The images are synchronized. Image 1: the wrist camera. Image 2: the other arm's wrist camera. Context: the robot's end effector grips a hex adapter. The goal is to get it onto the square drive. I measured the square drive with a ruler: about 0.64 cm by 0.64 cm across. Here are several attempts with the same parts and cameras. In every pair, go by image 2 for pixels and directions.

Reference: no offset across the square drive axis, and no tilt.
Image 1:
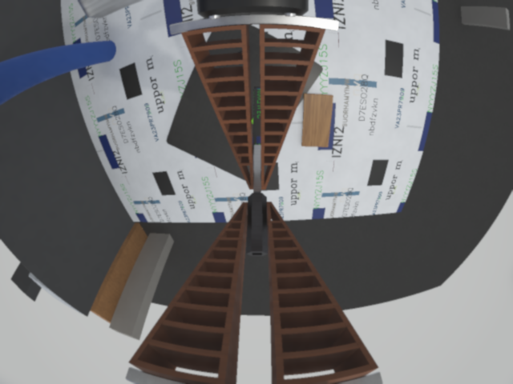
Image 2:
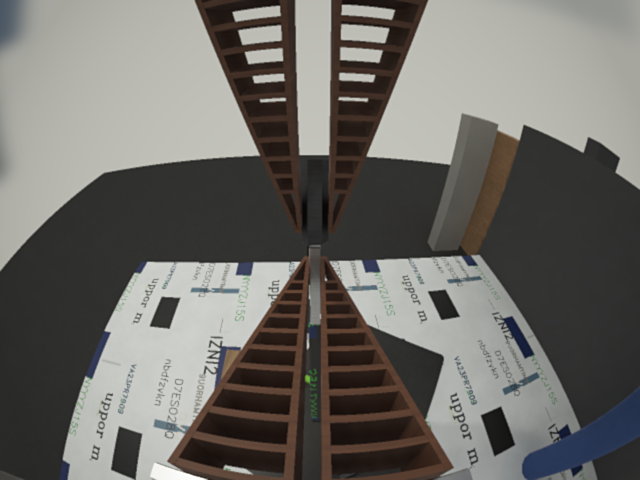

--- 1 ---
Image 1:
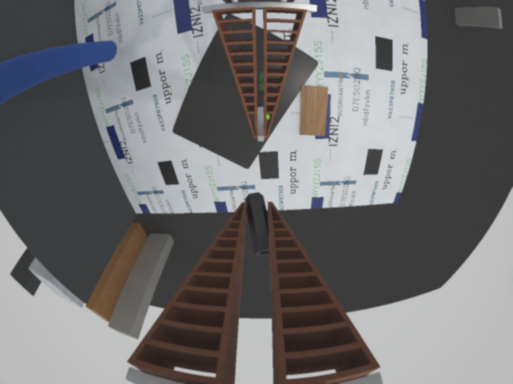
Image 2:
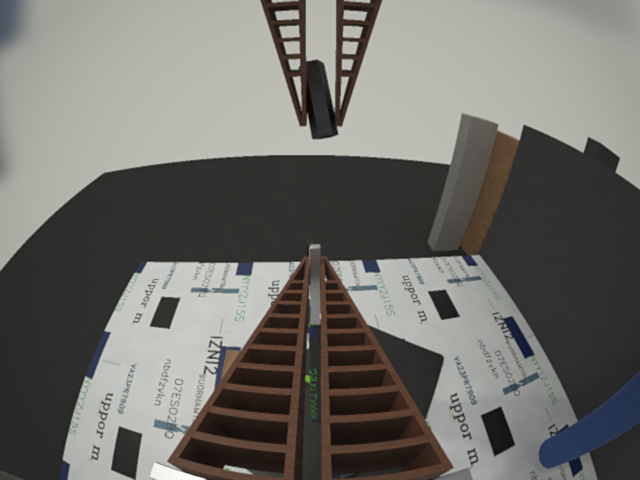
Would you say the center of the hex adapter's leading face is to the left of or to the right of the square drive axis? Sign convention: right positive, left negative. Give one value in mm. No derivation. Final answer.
5.8

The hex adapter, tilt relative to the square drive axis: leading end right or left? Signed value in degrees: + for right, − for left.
10

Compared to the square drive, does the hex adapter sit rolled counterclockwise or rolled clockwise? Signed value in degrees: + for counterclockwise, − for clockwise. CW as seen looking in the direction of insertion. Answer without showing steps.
0

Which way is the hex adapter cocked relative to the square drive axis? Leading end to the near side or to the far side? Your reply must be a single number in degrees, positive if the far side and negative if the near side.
0
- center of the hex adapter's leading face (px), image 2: (325, 137)
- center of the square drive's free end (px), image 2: (315, 245)
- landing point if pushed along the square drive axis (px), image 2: (325, 243)
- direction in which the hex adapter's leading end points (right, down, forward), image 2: [0.18, 0.95, 0.25]

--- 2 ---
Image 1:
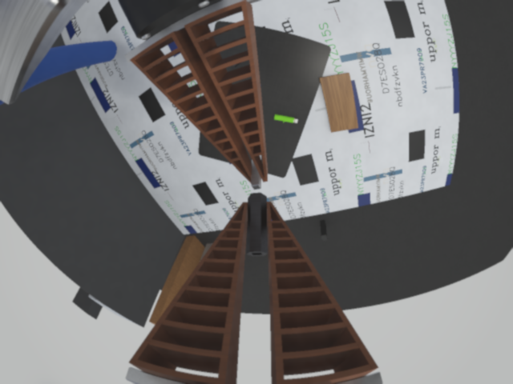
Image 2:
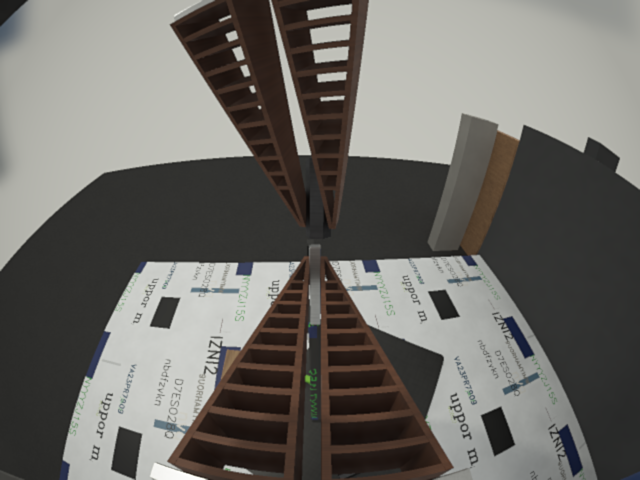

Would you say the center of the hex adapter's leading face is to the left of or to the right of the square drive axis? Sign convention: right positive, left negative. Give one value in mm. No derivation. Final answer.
2.0

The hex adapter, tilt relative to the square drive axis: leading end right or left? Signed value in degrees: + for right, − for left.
0

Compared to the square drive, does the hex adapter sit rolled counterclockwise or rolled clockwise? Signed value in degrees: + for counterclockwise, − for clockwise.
-9

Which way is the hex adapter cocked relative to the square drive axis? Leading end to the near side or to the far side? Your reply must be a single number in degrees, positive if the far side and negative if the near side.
0
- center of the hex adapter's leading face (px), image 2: (318, 236)
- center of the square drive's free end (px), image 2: (315, 245)
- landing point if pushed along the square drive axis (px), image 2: (318, 242)
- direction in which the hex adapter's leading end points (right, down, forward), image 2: [0.00, 0.97, 0.26]
